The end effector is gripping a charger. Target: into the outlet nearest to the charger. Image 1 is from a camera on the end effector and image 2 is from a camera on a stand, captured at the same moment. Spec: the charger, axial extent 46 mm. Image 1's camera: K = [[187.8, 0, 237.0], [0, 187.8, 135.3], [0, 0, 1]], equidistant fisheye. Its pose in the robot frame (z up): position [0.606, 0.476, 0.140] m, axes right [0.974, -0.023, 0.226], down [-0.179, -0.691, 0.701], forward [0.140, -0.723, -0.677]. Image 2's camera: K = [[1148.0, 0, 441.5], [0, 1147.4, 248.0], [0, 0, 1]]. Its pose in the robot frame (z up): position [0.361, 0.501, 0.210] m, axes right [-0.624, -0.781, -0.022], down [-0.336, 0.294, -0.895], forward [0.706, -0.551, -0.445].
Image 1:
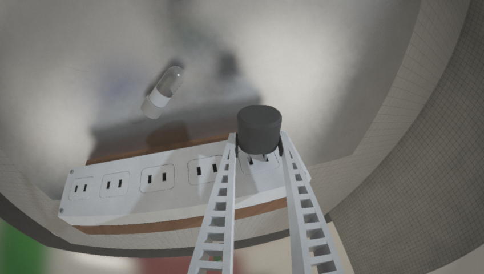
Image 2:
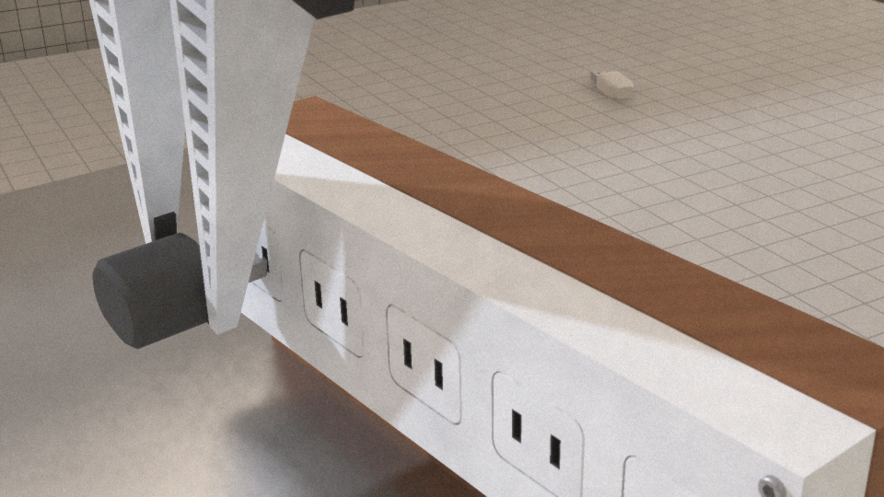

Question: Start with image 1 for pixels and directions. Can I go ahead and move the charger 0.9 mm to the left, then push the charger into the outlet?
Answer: No. That move goes the wrong way. Roll the charger 14° anticlockwise, as seen from its rear end. Shift the charger 0.9 mm to the right. Then slide it straight in.
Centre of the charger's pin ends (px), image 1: (256, 158)
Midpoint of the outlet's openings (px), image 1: (258, 159)
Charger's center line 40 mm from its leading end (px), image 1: (259, 121)
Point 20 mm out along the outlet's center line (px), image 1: (259, 142)
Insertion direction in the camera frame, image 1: [0.02, 0.69, 0.72]
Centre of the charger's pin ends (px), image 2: (255, 254)
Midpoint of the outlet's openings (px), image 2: (254, 252)
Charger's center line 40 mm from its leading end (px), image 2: (132, 299)
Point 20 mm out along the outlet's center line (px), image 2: (195, 272)
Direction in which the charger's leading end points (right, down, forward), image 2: [0.77, -0.31, 0.55]
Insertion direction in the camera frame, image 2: [0.78, -0.29, 0.55]
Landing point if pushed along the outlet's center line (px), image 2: (256, 254)
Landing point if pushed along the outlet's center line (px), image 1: (256, 159)
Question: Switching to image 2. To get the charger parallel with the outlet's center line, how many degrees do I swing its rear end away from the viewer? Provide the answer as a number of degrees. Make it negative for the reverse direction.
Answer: 0
